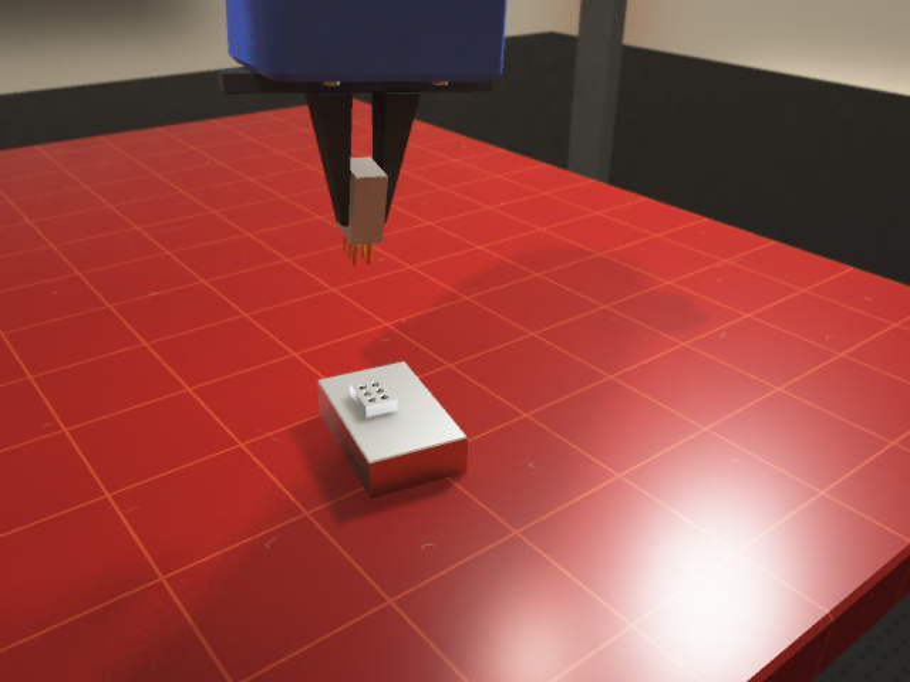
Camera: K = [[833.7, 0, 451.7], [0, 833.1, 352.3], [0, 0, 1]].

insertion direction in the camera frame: [-0.01, 0.87, 0.49]
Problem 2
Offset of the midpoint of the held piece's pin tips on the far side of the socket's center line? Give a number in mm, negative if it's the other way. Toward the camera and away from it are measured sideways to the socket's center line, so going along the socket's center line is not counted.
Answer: -1.2
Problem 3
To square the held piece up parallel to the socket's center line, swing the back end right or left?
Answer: left
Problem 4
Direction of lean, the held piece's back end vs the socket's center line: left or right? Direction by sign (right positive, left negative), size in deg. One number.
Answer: 6.1
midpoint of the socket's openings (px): (373, 391)
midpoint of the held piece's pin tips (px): (357, 256)
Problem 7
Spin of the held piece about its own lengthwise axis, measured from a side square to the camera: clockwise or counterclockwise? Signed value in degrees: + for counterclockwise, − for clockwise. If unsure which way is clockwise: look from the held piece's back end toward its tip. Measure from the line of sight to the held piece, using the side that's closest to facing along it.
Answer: 21.1
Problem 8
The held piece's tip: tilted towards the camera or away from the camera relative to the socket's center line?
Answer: away
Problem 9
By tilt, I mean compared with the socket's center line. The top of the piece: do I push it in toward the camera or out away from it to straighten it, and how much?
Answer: Out away from the camera, 5.0 degrees
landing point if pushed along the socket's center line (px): (363, 394)
